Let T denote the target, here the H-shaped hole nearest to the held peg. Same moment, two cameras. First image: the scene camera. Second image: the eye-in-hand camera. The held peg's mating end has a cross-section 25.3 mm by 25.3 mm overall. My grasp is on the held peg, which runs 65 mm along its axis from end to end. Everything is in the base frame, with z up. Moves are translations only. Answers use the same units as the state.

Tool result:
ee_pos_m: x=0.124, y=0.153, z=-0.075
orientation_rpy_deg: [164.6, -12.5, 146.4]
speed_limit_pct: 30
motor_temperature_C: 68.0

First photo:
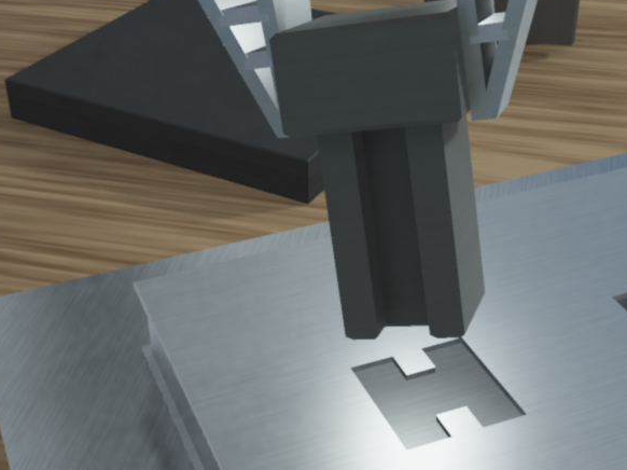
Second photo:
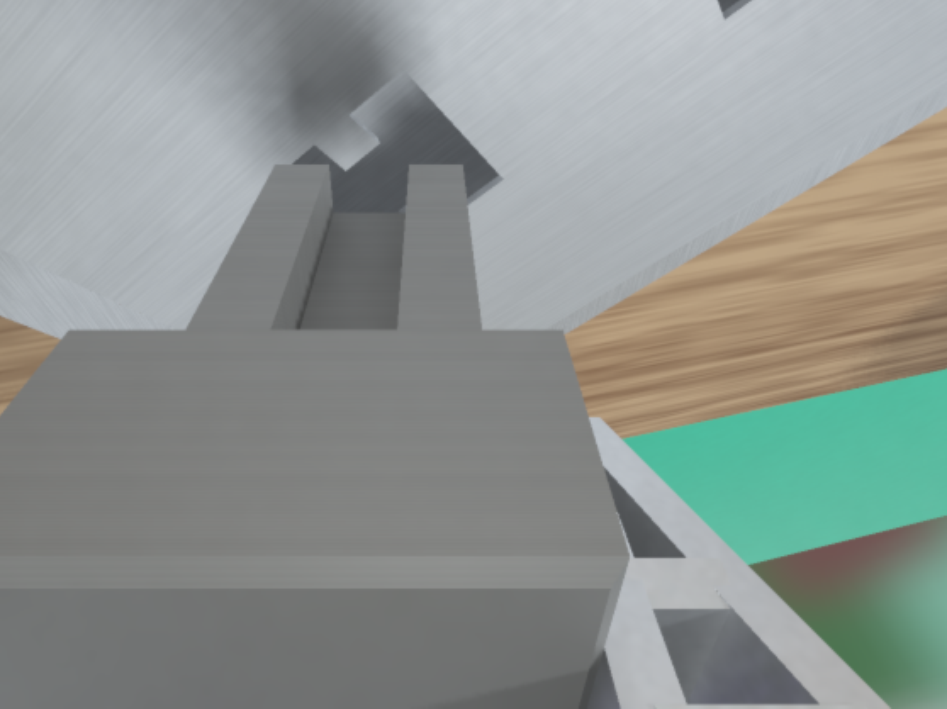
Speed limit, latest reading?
30%
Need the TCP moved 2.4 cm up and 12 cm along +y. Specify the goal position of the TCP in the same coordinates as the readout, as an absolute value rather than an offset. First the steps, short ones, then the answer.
Now at x=0.124, y=0.153, z=-0.075
Move by x=0.000, y=0.120, z=0.024
x: 0.124 + 0.000 = 0.124
y: 0.153 + 0.120 = 0.273
z: -0.075 + 0.024 = -0.051
Answer: x=0.124, y=0.273, z=-0.051
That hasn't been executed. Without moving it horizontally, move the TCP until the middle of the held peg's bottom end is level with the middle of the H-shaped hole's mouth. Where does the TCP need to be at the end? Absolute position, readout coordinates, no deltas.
x=0.124, y=0.153, z=-0.092
